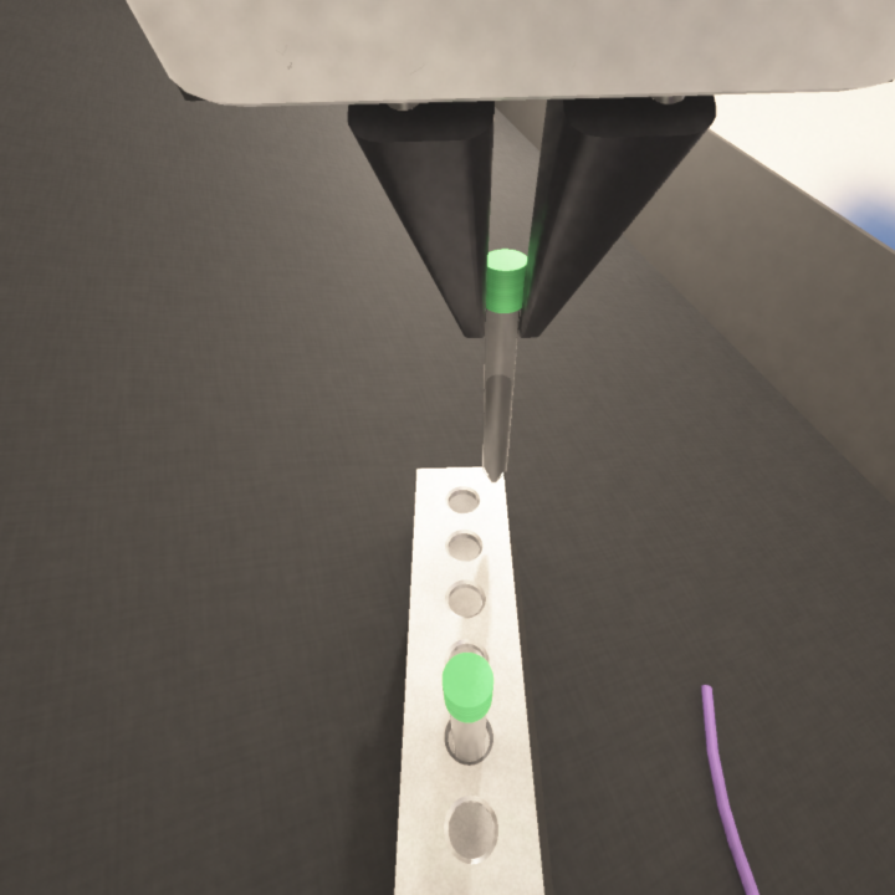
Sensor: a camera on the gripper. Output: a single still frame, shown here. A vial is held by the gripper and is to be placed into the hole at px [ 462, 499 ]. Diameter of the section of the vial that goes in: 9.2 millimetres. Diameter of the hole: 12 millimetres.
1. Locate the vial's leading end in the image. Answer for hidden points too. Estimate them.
x=493, y=481
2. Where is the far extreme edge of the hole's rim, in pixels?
x=463, y=487
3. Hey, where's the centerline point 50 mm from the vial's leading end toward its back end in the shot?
x=499, y=380
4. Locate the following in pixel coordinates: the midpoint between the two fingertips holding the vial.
x=501, y=331
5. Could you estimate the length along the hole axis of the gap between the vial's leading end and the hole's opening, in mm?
10.9 mm
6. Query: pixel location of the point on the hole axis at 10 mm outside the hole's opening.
x=462, y=484
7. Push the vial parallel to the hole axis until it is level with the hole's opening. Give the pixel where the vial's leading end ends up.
x=492, y=499
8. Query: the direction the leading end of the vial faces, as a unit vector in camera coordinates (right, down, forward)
[0.03, 0.68, 0.74]
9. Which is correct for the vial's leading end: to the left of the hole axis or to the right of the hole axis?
right
